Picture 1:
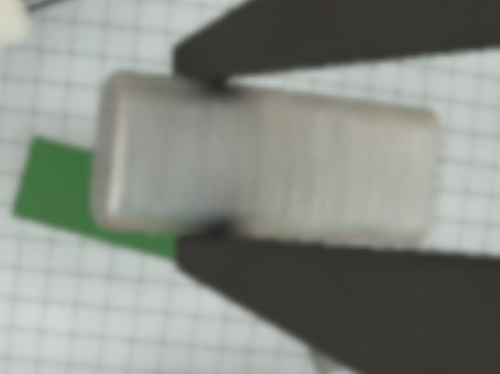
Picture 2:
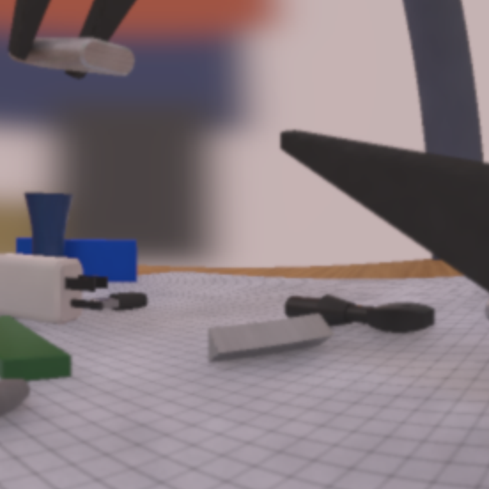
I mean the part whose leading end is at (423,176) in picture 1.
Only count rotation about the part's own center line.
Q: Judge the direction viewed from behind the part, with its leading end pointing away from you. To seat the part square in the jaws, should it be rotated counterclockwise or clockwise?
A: Counterclockwise
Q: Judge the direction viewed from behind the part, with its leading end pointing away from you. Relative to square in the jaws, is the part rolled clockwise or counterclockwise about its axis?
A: Clockwise
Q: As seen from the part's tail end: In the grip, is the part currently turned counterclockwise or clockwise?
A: Clockwise
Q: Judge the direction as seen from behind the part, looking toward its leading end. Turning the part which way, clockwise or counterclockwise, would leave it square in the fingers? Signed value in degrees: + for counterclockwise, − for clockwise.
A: 5
